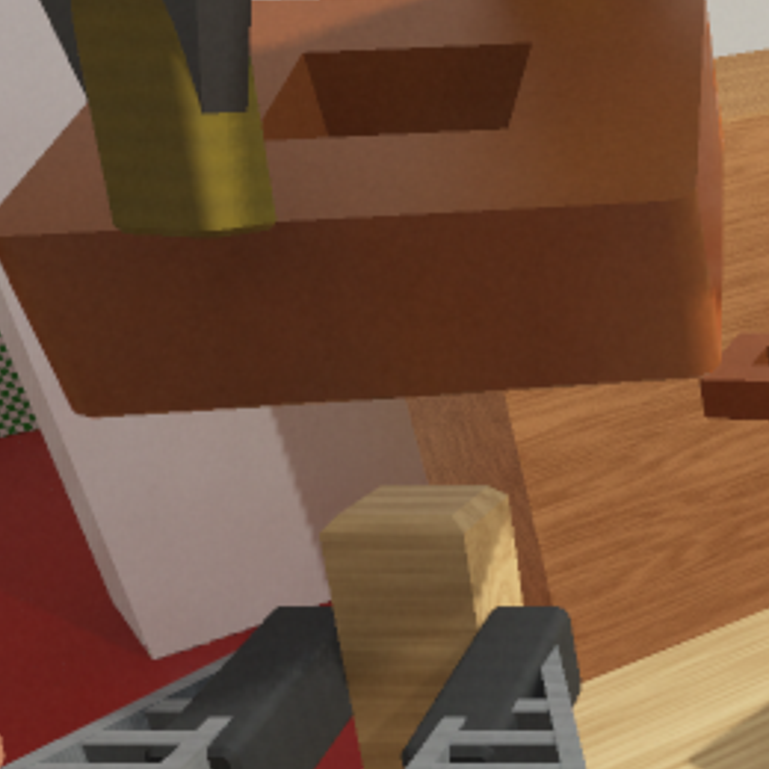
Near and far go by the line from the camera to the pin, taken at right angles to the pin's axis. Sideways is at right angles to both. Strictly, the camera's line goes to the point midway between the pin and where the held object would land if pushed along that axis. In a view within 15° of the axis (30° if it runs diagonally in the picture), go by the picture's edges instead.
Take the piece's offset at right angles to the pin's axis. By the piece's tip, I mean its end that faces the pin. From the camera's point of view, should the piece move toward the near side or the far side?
Toward the near side.
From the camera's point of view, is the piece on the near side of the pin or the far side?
The far side.
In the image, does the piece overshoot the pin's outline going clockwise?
No.
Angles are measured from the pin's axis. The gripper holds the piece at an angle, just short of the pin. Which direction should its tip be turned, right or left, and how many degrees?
Left, 7 degrees
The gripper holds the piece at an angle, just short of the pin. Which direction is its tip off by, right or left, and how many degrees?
Right, 7 degrees
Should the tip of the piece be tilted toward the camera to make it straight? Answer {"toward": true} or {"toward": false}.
{"toward": true}
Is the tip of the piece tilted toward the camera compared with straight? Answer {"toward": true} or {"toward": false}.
{"toward": false}
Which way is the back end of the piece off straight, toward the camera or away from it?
Toward the camera, by 18°.
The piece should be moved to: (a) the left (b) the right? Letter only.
a
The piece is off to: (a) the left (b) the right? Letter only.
b
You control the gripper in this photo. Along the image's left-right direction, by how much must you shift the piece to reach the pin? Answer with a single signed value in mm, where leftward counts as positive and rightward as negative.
+5.2 mm
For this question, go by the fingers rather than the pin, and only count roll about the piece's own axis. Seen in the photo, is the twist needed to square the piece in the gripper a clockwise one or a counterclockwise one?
It's a clockwise twist.
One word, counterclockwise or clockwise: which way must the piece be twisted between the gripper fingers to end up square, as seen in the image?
clockwise
